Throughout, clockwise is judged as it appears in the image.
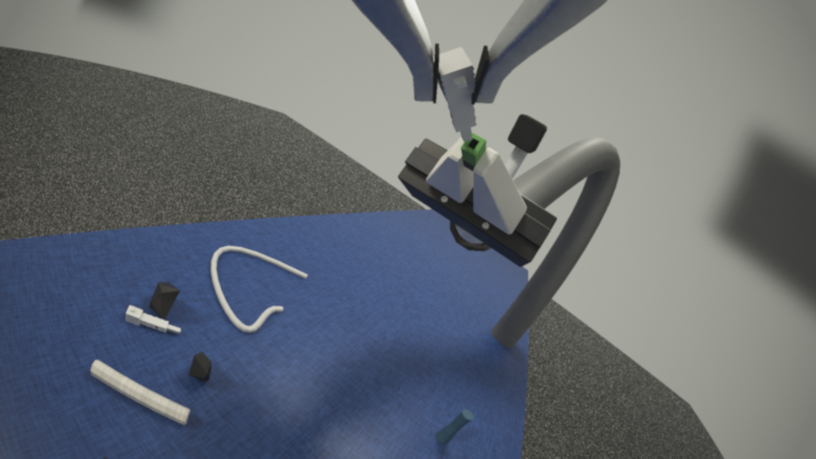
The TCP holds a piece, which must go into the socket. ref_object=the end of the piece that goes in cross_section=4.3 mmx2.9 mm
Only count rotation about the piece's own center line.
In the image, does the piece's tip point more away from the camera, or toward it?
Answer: away
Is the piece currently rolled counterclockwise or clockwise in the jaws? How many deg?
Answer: counterclockwise, 18.1°
